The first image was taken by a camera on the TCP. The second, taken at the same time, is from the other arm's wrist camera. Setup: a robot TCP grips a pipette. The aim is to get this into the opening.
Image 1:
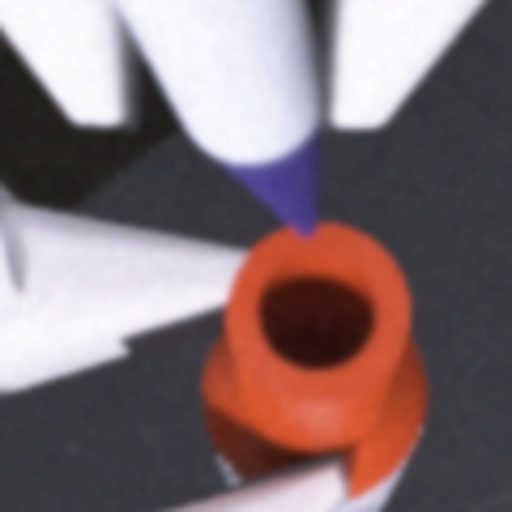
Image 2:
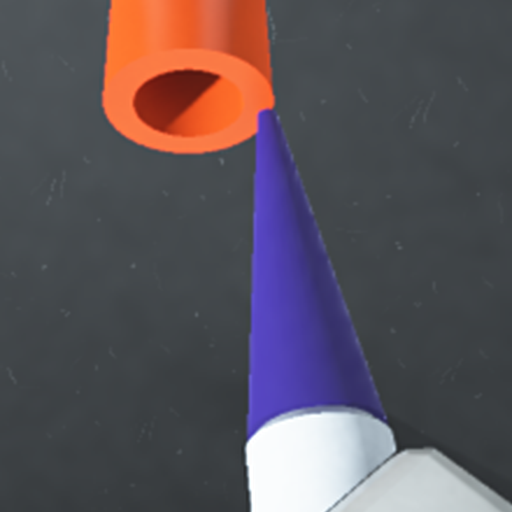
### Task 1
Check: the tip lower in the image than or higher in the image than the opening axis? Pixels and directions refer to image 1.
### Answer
Higher

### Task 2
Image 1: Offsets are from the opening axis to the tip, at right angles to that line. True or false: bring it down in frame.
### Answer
True

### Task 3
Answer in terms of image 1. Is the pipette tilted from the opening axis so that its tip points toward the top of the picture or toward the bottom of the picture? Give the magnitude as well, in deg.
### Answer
0.7° down

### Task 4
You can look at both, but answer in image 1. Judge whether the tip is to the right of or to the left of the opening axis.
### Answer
Left

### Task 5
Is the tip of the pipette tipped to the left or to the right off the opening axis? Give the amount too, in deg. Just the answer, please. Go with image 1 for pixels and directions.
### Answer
7.1° right

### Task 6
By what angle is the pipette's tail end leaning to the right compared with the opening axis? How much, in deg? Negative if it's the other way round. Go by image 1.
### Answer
-7.1
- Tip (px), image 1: [307, 226]
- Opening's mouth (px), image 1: [317, 312]
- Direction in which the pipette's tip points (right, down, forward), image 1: [0.18, 0.16, 0.97]
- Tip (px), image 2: [267, 115]
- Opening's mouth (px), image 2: [188, 104]
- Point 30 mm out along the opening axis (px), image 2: [188, 375]
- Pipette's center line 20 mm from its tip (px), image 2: [291, 268]
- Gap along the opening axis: 0 mm
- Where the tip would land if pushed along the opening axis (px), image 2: [266, 113]
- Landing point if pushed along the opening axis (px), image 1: [307, 227]

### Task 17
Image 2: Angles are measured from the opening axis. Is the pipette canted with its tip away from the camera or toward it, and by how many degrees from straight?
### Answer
Tip away from the camera, 6.4°

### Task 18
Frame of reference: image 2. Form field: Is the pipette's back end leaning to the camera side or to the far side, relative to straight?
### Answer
The back end leans 6.4° to the camera side.
